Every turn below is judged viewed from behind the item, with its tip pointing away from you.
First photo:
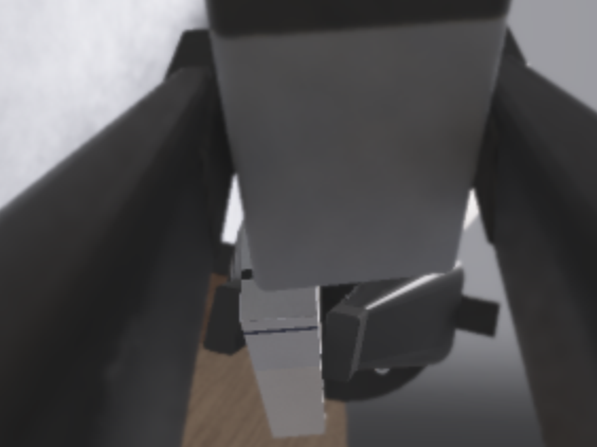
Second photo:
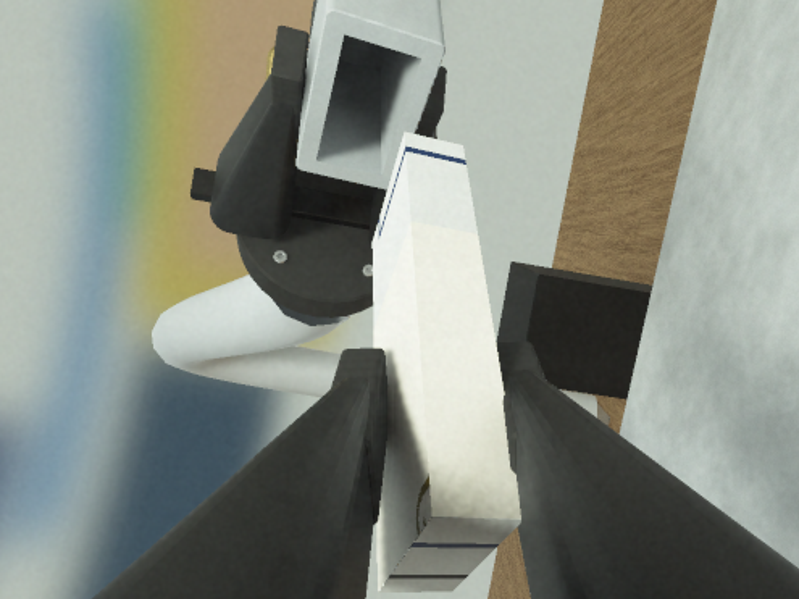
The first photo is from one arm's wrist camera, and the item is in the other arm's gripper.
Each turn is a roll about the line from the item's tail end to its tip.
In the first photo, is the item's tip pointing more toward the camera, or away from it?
toward

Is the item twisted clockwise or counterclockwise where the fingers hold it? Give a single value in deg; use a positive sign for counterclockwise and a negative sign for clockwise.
-18

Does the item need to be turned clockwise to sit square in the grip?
no
